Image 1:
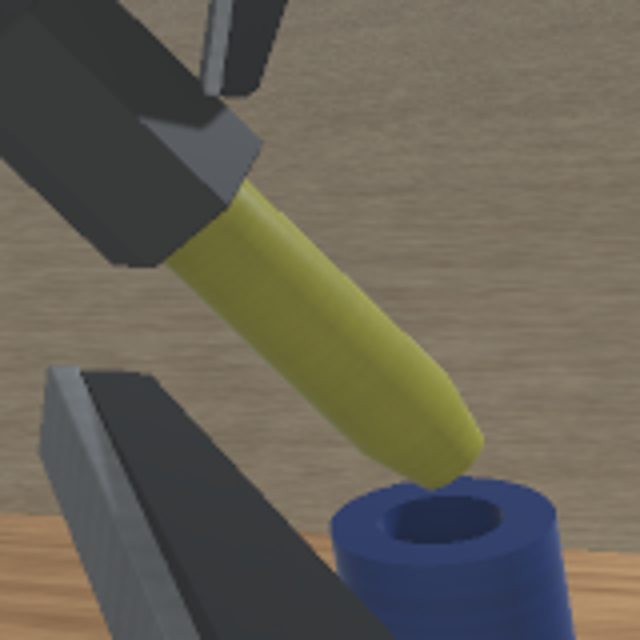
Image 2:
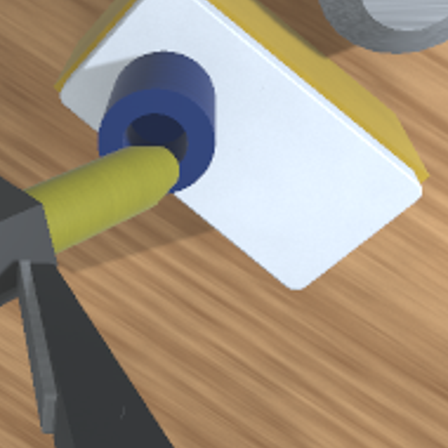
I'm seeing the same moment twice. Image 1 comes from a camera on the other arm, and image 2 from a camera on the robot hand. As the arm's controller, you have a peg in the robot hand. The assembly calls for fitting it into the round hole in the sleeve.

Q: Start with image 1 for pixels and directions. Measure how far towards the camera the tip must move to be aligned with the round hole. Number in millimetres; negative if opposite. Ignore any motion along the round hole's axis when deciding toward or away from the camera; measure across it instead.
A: -2
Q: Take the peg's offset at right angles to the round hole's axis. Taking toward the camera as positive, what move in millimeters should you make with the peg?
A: -2 mm
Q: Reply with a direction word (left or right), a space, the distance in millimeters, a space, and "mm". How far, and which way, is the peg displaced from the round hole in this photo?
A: right 3 mm
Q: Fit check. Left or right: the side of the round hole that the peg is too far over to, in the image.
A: Right
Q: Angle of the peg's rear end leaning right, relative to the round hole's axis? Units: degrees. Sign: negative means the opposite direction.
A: -33
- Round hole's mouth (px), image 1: [440, 519]
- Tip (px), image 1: [451, 460]
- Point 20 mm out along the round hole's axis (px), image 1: [417, 379]
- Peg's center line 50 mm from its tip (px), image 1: [183, 201]
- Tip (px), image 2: [161, 167]
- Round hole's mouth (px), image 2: [155, 143]
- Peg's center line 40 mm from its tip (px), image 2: [44, 219]
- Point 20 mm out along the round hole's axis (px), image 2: [149, 175]
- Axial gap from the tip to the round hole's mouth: 9 mm
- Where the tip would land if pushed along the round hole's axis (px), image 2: [163, 152]
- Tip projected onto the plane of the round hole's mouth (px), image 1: [461, 523]
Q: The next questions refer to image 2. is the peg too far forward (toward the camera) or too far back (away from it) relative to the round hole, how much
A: too far back, 2 mm
